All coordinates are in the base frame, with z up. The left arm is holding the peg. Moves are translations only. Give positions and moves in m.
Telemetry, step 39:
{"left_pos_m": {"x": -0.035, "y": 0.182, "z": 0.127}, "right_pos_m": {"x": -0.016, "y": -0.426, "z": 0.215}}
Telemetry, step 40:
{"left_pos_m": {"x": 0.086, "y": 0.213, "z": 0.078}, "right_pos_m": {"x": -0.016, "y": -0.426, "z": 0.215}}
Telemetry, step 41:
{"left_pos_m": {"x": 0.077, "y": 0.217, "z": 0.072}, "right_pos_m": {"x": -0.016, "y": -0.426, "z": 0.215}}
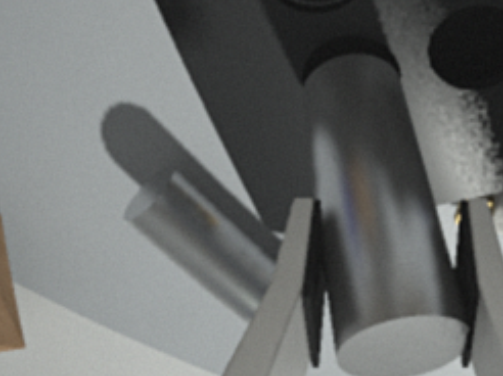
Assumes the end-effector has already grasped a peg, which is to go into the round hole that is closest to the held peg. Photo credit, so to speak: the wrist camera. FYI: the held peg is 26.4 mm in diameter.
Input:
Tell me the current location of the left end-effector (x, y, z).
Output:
{"x": 0.077, "y": 0.217, "z": 0.072}
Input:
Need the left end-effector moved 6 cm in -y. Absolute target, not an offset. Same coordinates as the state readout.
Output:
{"x": 0.077, "y": 0.157, "z": 0.072}
